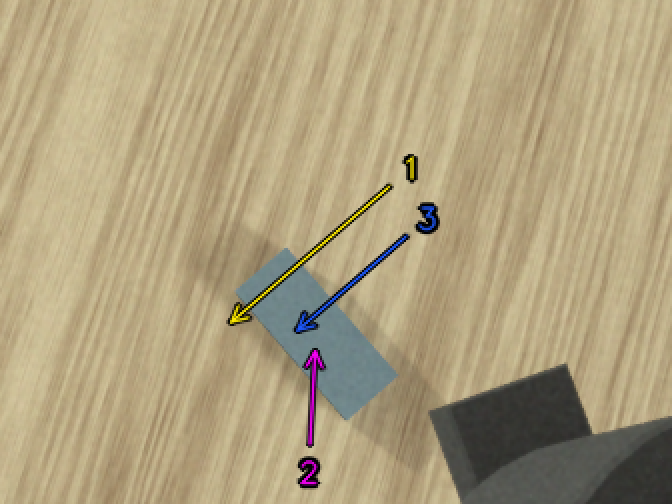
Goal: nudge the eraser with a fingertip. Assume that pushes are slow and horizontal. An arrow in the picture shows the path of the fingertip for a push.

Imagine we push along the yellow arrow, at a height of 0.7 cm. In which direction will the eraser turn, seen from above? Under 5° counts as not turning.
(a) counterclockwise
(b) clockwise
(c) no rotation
a
